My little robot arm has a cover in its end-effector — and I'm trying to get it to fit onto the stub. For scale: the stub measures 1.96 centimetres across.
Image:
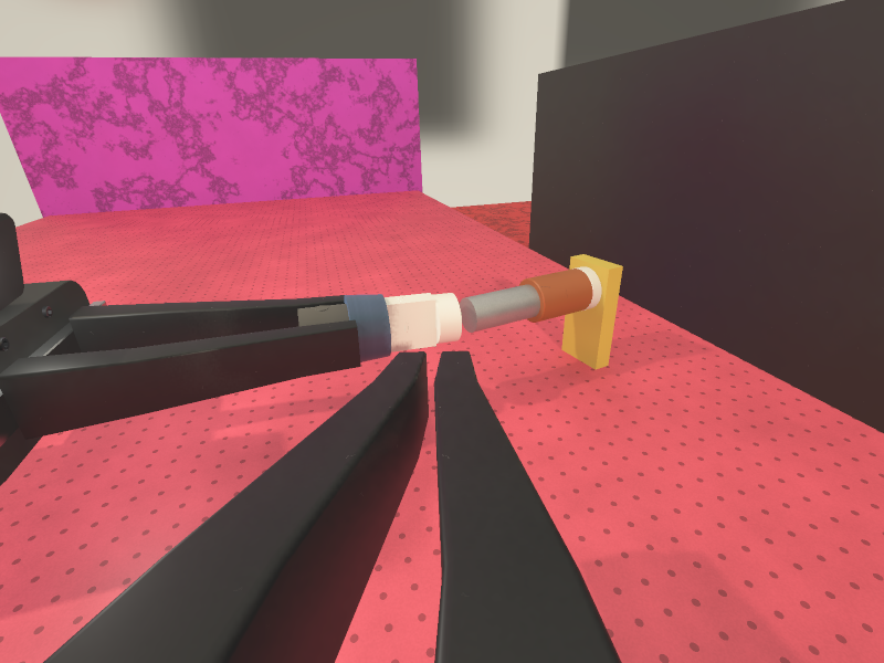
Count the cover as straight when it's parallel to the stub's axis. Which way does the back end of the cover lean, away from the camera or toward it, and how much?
Away from the camera, 8 degrees.

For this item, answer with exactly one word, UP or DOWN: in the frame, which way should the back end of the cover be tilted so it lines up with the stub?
DOWN

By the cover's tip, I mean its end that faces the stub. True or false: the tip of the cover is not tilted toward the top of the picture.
True
